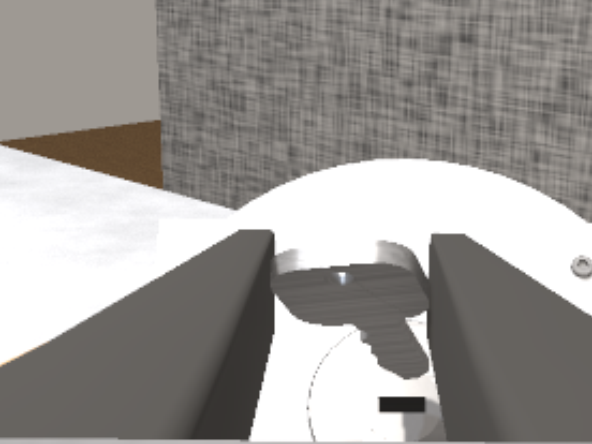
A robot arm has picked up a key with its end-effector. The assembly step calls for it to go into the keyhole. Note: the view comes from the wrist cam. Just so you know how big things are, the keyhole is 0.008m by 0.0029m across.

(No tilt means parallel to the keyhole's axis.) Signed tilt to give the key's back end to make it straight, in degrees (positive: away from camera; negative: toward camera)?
+4°
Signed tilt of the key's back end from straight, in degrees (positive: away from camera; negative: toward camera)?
-4°
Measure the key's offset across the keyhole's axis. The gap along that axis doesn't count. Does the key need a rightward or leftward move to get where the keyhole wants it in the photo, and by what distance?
Leftward, 0.7 mm
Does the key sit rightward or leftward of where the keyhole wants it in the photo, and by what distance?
Rightward, 0.7 mm
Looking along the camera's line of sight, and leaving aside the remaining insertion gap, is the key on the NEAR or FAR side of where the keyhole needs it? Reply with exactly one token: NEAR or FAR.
FAR
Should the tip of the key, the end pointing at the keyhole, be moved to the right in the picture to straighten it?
No
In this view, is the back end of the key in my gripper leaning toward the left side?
Yes
